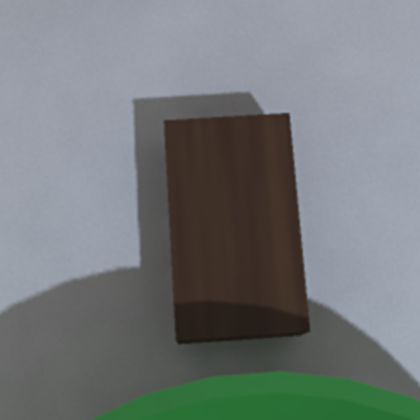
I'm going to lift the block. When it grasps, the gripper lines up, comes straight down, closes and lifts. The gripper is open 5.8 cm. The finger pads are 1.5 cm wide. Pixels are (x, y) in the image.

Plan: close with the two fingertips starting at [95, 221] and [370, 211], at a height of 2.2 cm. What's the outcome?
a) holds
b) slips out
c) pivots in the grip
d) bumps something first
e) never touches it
e
